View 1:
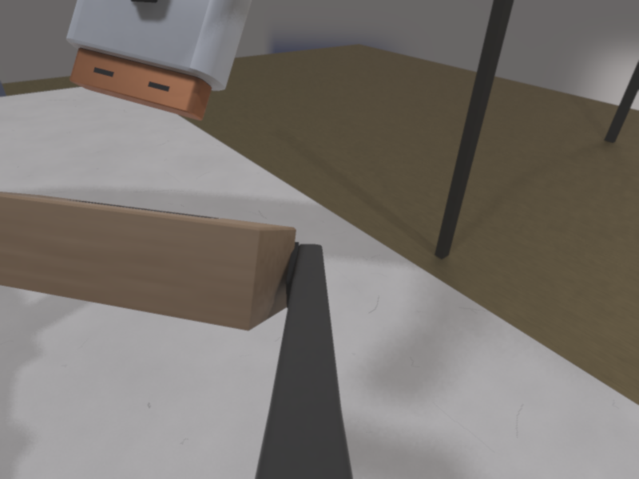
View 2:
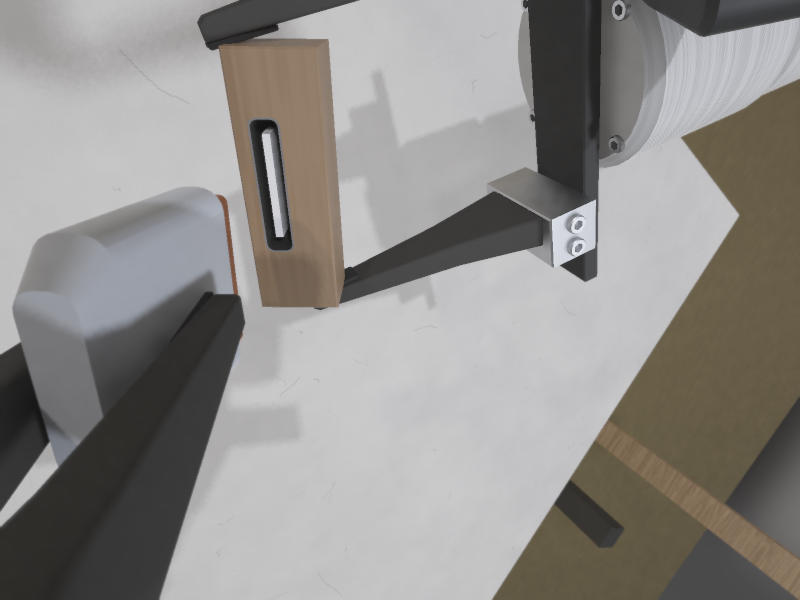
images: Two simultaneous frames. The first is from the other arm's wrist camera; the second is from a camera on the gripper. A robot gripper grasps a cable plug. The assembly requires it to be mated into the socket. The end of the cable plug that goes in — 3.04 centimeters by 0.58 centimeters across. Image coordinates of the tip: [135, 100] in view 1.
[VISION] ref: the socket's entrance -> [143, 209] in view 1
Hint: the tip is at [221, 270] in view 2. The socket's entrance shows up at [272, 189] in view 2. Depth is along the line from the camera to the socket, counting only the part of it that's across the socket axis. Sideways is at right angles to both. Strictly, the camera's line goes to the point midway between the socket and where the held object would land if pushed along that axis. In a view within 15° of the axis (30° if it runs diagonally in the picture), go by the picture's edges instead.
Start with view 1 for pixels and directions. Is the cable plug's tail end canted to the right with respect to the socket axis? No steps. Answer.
yes
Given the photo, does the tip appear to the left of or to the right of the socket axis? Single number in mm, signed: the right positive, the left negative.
-3.4
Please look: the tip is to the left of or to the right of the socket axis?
left
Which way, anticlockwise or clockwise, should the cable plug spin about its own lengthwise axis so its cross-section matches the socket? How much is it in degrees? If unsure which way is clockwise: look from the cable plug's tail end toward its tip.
0 degrees
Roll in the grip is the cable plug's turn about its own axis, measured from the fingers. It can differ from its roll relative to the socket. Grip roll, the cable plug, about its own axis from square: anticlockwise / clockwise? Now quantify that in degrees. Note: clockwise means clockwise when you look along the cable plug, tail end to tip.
0 degrees
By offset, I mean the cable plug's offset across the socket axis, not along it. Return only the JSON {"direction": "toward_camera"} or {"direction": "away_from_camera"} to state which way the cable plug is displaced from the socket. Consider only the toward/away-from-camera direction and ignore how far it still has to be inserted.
{"direction": "away_from_camera"}
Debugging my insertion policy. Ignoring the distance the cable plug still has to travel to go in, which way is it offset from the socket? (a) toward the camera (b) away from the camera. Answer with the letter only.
b
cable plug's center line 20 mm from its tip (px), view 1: [162, 8]
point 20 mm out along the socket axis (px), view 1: [153, 106]
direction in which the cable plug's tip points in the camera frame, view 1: [-0.30, 0.95, 0.03]
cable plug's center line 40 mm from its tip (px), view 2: [97, 370]
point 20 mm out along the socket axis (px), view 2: [248, 224]
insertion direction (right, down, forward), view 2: [0.01, -0.52, 0.85]
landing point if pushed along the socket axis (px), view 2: [251, 225]
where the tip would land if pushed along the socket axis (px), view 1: [125, 205]
